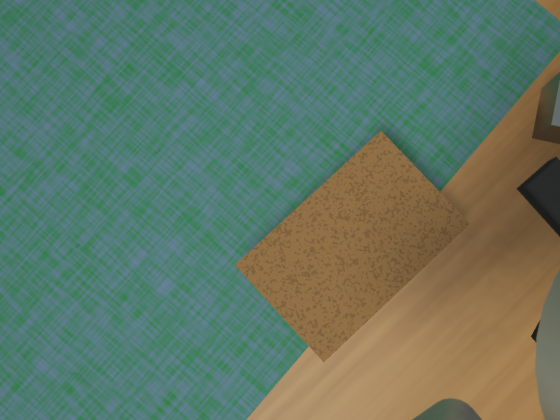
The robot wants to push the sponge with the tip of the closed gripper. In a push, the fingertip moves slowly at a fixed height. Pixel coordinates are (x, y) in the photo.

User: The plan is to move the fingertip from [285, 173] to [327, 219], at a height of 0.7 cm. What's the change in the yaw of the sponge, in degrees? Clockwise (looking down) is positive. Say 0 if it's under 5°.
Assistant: 0
